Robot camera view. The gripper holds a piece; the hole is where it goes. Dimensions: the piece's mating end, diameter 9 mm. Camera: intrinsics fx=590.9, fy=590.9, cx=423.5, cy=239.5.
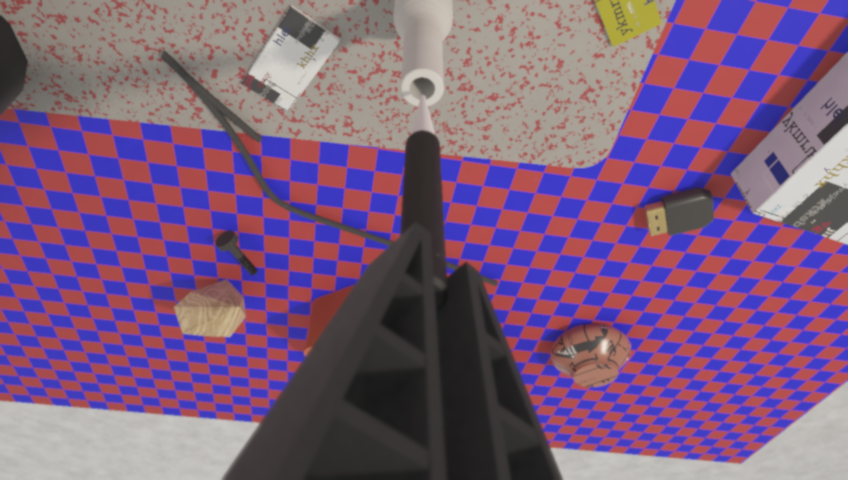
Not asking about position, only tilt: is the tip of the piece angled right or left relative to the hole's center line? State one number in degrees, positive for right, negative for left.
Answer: 0
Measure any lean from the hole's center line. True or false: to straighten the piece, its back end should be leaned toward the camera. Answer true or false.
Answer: false
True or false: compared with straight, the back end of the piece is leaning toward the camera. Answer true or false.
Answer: true
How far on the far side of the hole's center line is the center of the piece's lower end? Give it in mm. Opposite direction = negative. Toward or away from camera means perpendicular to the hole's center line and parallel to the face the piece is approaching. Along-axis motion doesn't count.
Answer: -0.2
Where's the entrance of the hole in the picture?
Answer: (422, 88)
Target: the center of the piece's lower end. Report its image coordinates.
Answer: (422, 97)
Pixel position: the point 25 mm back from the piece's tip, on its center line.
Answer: (422, 124)
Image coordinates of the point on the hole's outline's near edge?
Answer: (422, 77)
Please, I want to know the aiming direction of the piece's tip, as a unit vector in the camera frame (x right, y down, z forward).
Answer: [0.00, -0.56, 0.83]
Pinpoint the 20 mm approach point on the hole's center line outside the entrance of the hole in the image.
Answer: (421, 119)
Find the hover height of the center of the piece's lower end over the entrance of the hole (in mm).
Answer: 6.3
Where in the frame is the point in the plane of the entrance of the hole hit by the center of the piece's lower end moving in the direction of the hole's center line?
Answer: (423, 88)
